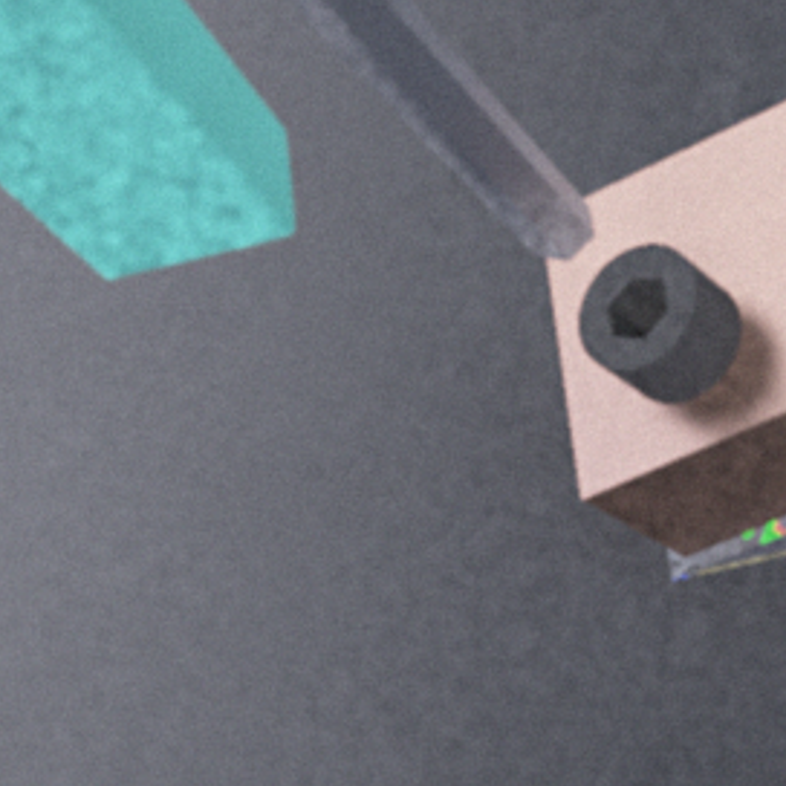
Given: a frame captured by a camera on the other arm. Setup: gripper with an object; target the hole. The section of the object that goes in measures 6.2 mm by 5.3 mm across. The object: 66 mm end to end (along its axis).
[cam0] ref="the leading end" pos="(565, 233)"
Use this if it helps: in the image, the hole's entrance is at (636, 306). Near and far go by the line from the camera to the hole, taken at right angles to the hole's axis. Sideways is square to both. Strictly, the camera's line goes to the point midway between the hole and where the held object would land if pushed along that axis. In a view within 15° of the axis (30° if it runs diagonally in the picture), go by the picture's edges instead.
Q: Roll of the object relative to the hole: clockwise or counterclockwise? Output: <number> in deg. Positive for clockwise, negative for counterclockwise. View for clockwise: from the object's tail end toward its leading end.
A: -1
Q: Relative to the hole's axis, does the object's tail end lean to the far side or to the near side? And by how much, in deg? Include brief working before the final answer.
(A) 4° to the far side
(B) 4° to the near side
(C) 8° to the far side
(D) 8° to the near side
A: Leading end at (565, 233)
30 mm back along its center line: (356, 7)
If it were straight, that would be at (289, 19)
The difference has a component of 38.5 px to the near side
At about 9.33 px/mm, that's 38.5 / 9.33 = 4.1 mm
Its tail end leans asin(4.1 / 30) = 8° that way, so its leading end points to the far side
Answer: D
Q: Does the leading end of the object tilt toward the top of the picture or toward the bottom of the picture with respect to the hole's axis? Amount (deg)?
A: 7° down
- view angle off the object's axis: 41°
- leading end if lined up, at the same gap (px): (554, 243)
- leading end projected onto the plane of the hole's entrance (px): (647, 297)
